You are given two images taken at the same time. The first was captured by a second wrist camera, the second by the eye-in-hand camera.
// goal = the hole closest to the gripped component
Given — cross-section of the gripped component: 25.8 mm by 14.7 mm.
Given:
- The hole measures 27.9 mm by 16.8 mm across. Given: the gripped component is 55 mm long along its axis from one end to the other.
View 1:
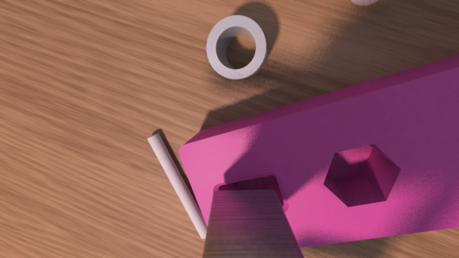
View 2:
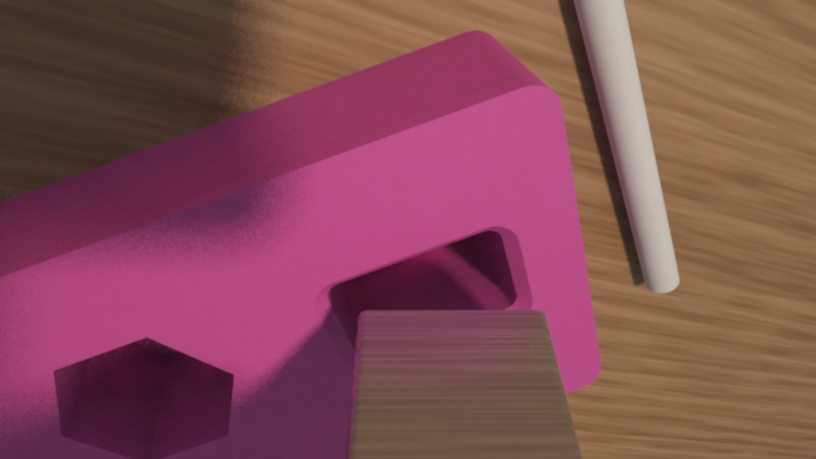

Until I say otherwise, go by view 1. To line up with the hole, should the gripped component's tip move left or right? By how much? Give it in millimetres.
1.9 mm right
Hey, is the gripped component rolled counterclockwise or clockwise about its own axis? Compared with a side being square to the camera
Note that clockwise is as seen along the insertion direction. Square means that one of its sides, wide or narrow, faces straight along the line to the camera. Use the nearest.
Clockwise
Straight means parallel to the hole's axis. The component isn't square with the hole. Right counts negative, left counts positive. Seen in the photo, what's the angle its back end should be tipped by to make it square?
9°
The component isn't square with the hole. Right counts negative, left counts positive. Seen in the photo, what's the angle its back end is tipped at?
-9°
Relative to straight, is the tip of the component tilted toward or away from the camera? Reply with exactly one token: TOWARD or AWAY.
AWAY
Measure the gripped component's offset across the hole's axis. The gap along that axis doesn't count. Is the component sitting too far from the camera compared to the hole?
No
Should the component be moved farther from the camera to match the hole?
Yes
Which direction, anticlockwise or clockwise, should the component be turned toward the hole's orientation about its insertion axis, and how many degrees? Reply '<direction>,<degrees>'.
anticlockwise,17
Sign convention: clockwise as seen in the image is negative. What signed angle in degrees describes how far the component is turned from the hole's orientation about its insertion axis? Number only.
-17
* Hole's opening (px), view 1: [249, 198]
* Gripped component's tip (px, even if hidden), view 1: [244, 205]
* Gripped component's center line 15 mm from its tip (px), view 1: [247, 227]
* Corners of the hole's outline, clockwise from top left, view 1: [215, 188], [275, 175], [285, 209], [227, 219]
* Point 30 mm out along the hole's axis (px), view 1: [241, 250]
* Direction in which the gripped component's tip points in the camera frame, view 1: [0.01, -0.18, 0.98]
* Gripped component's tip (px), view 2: [449, 341]
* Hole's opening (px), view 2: [428, 305]
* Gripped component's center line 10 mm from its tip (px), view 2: [453, 399]
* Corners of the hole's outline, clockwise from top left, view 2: [323, 297], [503, 233], [523, 312], [361, 369]
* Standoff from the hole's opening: 7.0 mm
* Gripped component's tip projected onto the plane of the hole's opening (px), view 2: [438, 309]
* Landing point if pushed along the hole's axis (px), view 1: [246, 196]
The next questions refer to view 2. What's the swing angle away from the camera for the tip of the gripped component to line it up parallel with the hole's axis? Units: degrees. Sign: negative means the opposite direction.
1
